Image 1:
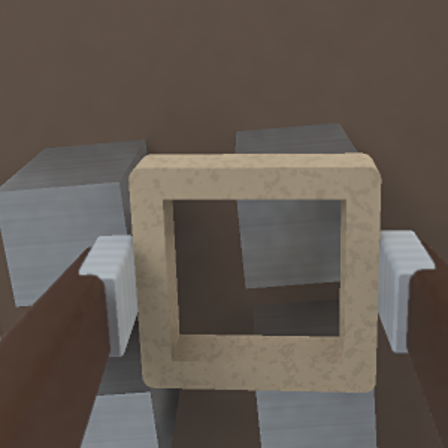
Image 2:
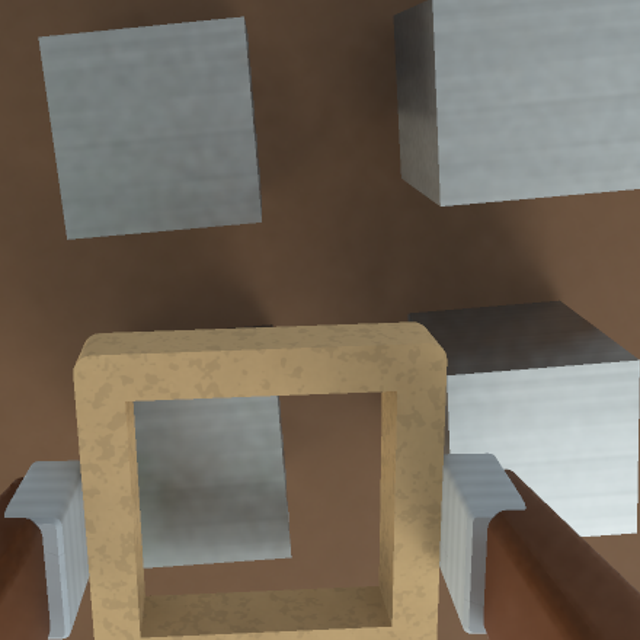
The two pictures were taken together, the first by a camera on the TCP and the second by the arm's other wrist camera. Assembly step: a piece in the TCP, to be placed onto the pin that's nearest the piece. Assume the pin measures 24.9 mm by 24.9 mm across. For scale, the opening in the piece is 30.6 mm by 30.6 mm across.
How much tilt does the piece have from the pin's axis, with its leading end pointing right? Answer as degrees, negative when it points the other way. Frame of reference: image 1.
3.1

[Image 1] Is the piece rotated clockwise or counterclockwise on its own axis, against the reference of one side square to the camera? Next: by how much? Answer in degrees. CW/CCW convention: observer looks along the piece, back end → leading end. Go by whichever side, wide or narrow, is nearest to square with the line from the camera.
counterclockwise, 5.6°

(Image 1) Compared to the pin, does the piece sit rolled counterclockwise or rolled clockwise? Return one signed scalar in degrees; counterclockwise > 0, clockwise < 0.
-3.8

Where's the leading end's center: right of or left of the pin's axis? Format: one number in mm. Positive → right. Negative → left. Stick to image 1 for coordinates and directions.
-10

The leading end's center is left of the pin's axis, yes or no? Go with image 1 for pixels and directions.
yes

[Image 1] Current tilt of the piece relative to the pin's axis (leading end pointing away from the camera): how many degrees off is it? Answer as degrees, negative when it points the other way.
1.3

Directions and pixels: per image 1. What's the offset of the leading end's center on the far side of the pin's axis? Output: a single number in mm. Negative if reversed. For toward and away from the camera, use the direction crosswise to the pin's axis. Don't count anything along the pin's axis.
2

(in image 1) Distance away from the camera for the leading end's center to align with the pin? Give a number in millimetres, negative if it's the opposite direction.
-2
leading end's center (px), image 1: (257, 261)
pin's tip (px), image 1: (302, 226)
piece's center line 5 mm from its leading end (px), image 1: (256, 274)
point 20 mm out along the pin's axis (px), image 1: (314, 276)
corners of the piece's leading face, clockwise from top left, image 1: (139, 154), (373, 152), (368, 363), (152, 359)
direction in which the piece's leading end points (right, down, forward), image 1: [0.07, -0.22, 0.97]
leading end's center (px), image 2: (260, 484)
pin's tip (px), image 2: (193, 482)
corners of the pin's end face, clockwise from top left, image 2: (90, 404), (276, 389), (291, 557), (114, 570)
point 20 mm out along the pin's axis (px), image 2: (180, 562)
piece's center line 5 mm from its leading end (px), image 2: (262, 504)
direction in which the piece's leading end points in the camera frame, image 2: [-0.03, -0.25, 0.97]
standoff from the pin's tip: 8 mm
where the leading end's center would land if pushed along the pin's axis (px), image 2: (260, 458)
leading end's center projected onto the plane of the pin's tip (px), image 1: (256, 243)
